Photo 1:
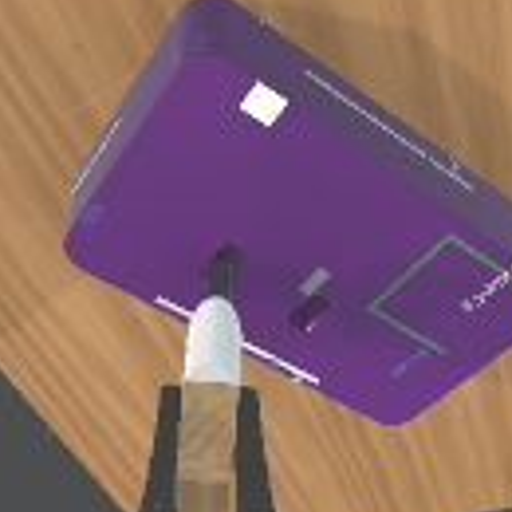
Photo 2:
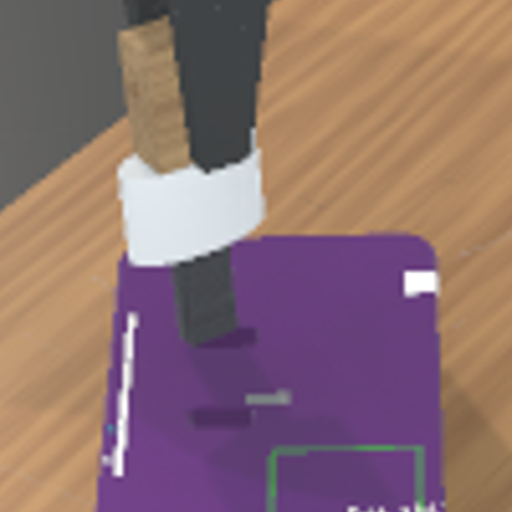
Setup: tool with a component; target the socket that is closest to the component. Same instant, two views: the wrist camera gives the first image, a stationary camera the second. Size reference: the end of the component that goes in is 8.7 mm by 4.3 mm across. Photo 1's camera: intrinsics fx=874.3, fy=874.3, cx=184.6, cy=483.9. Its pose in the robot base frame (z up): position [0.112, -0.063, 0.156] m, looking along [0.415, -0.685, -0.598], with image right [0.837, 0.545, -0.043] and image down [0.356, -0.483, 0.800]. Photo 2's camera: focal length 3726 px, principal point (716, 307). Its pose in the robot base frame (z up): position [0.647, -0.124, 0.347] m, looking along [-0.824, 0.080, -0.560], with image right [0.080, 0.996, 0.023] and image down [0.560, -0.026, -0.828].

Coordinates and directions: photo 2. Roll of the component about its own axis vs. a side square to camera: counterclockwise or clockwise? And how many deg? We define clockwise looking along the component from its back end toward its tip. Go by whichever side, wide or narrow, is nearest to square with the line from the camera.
Unclear from this view: probably between 3° counterclockwise and 41° counterclockwise. I'd look again from closer, or from another side.
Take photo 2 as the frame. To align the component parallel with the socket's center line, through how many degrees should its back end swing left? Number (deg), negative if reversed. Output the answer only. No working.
-3
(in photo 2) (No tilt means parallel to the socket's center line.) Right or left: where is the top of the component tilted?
left
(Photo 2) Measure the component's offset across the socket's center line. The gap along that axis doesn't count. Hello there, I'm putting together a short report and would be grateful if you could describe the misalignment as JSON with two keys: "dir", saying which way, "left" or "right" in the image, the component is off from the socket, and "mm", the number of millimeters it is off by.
{"dir": "left", "mm": 2.5}
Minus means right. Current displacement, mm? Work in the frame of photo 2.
2.5 mm
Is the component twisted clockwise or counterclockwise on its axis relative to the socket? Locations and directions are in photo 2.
Counterclockwise
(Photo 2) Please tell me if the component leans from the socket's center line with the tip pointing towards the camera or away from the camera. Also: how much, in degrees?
Towards, 1°
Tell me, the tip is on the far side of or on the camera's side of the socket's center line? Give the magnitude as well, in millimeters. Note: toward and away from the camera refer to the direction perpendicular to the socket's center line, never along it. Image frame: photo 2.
Camera's side, 0.5 mm
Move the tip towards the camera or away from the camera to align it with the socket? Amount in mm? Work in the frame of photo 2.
Away, 0.5 mm
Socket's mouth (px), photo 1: (224, 265)
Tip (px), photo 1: (219, 279)
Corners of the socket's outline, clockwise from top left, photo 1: (227, 241), (250, 254), (221, 287), (199, 275)
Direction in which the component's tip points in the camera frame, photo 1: [0.08, -0.82, 0.57]
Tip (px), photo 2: (208, 331)
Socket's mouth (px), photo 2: (225, 336)
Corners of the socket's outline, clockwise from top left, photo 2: (194, 327), (257, 325), (257, 345), (193, 346)
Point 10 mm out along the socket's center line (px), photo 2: (222, 281)
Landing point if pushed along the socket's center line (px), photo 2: (209, 338)
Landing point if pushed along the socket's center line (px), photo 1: (219, 274)
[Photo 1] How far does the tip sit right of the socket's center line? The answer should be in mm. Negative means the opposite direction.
-0.8
